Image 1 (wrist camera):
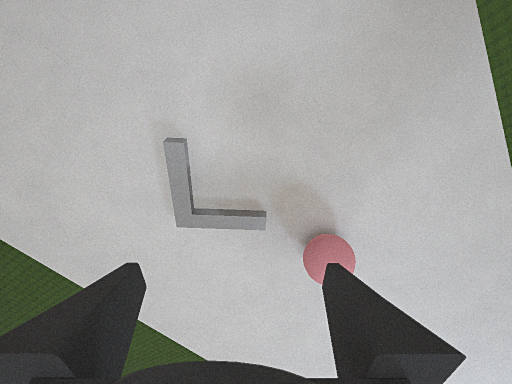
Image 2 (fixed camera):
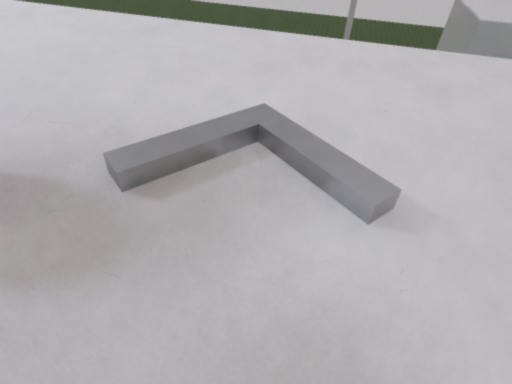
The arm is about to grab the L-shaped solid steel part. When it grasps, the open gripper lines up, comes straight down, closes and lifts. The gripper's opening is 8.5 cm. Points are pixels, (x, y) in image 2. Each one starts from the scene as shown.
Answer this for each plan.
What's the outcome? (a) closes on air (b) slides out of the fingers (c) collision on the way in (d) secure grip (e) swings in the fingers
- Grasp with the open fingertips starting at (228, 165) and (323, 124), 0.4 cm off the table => d
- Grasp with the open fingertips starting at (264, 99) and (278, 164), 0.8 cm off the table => d
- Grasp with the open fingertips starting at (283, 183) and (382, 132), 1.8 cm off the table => a
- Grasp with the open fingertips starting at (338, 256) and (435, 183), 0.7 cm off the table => e
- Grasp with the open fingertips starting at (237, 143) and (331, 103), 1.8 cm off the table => a
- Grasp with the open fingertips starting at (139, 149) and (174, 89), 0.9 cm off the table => c
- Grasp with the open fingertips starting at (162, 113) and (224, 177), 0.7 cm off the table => d
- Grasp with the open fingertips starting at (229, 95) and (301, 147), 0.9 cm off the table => c
